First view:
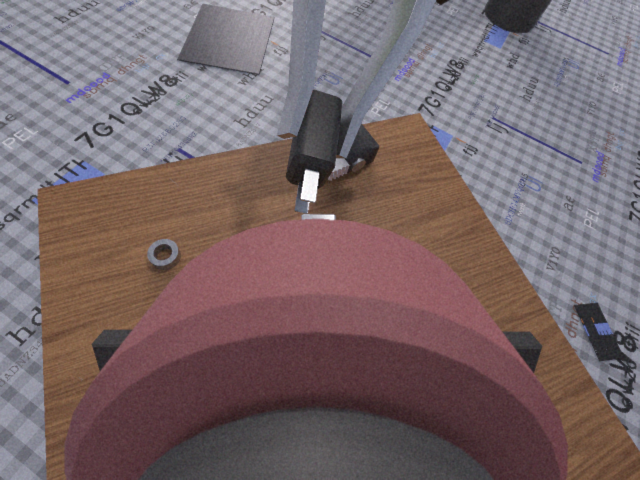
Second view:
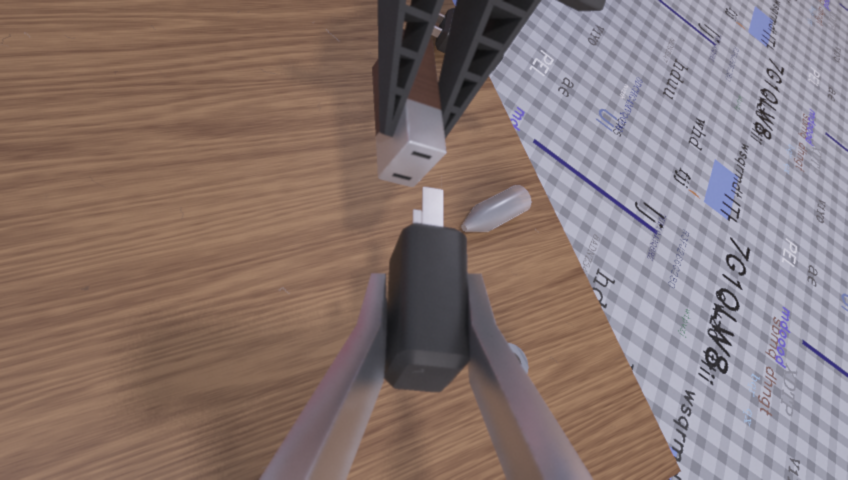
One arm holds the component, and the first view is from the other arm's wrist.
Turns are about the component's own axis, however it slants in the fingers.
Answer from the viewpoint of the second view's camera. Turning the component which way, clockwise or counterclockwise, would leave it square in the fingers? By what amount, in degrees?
14° counterclockwise
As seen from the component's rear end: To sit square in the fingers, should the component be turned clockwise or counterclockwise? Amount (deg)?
14° counterclockwise
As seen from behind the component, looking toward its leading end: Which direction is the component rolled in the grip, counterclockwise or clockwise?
clockwise
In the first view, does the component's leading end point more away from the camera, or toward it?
toward
